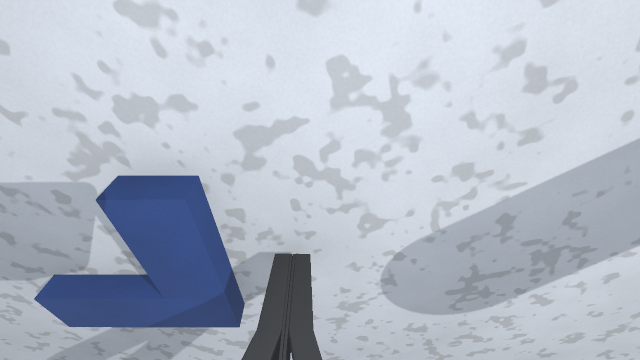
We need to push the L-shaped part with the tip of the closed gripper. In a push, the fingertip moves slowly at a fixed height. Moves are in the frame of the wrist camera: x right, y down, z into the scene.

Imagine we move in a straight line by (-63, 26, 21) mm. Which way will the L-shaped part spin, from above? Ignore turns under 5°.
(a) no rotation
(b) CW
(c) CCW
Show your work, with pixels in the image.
The push goes from (293, 266) to (172, 305).
In the image, it goes mostly left.
The center of mass is at (159, 281).
The push's line passes below the center of mass.
Pushing left, below the center of mass, turns it clockwise.
Answer: b

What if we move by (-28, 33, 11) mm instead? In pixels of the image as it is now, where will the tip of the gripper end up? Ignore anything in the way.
(236, 330)

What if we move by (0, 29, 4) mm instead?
(294, 330)

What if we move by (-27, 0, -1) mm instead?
(228, 267)
